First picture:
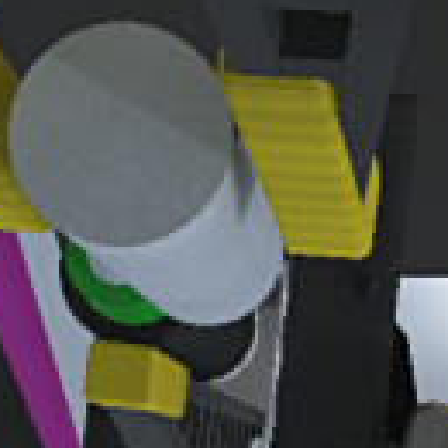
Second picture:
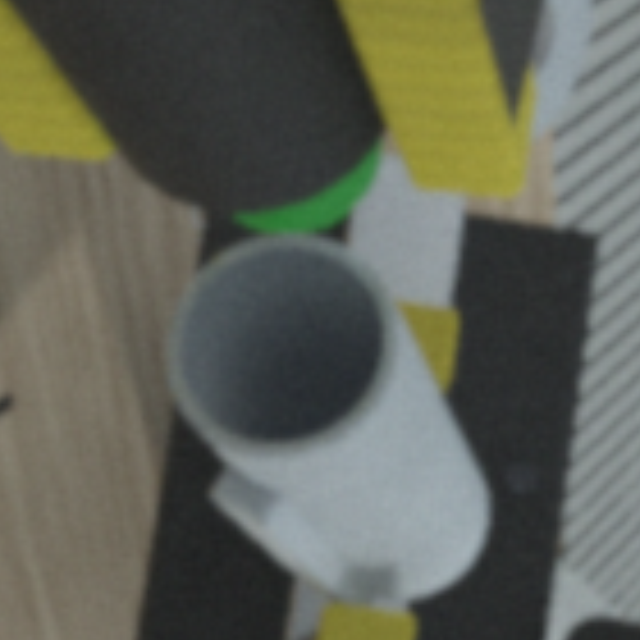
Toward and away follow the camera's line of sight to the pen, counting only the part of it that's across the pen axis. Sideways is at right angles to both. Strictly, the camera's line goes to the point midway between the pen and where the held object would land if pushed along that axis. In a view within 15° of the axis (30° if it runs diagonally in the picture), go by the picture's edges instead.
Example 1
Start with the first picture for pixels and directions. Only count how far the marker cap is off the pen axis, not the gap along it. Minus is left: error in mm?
11 mm
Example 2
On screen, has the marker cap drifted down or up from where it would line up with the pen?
Down
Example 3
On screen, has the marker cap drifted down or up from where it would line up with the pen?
Down
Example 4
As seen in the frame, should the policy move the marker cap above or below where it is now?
Above
